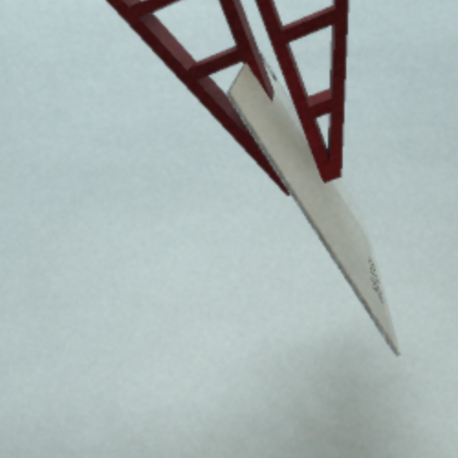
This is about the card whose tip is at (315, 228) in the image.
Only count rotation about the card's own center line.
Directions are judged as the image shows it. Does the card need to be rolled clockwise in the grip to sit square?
Yes
